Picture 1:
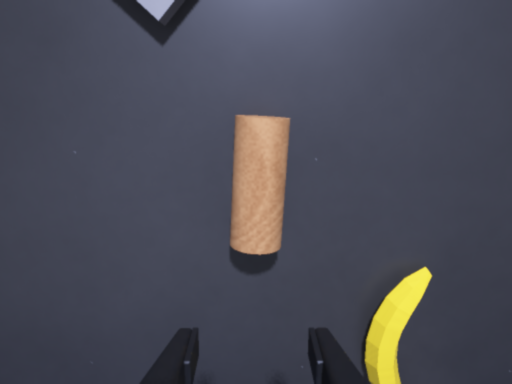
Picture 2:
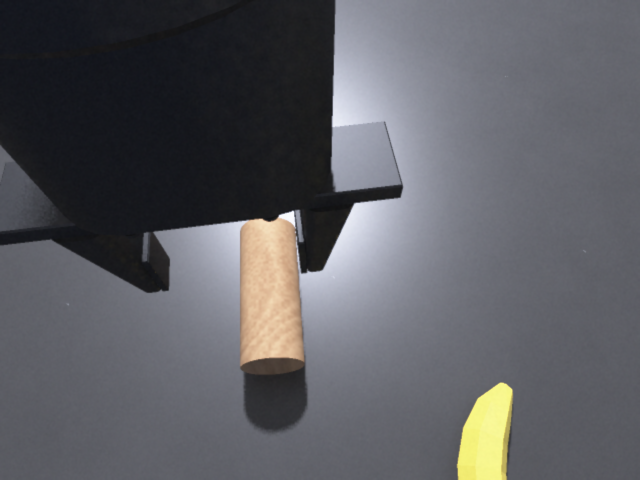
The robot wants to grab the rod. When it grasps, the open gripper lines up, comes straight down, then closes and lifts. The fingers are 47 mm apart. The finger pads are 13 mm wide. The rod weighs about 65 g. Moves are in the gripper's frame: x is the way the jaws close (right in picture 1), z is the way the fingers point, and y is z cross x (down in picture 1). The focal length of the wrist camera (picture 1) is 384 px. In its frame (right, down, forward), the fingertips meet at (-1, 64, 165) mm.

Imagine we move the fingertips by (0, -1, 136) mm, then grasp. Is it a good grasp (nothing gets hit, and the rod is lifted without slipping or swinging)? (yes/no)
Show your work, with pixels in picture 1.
Open fingertips: (223, 233) and (284, 233)
Their height above the table: 9 mm
Way in: clear.
The fingers overlap it by 29 mm from their tips.
Width at the pads: 38 mm
Once gripped, the pads press on it head-on.
Weight: about 65 g
Center of mass: (258, 183), 44 mm horizontally from the middle of where it's gripped
The pads can hold that.
Answer: yes
